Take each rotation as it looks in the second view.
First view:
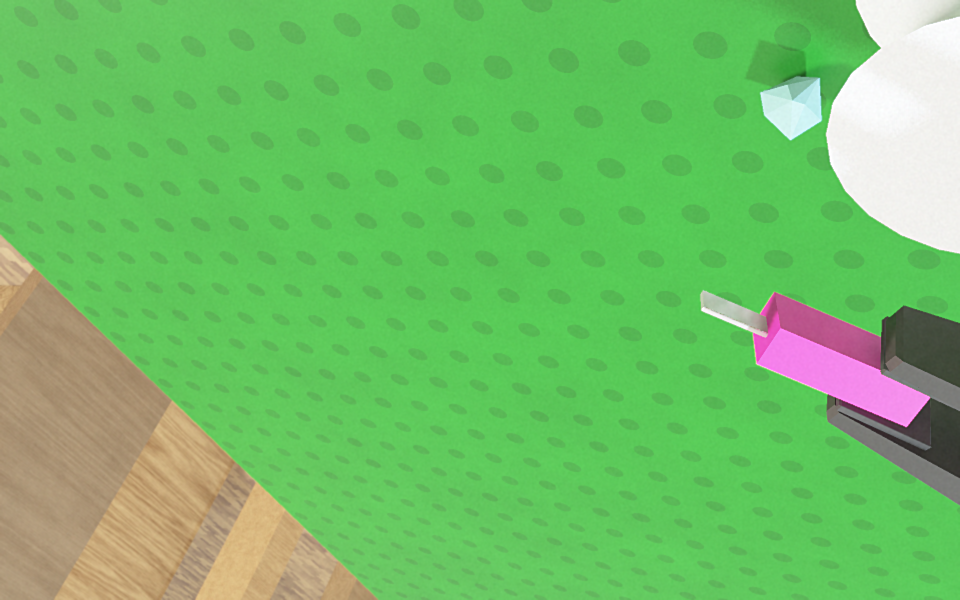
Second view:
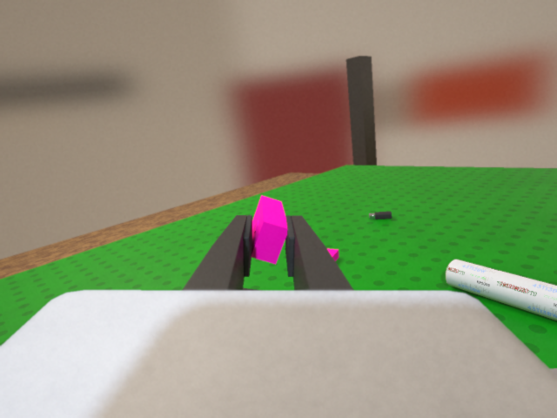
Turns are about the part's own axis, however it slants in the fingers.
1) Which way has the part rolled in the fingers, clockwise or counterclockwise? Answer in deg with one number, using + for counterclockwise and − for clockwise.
-18

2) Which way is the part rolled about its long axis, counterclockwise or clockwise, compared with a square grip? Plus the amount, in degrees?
18 deg clockwise
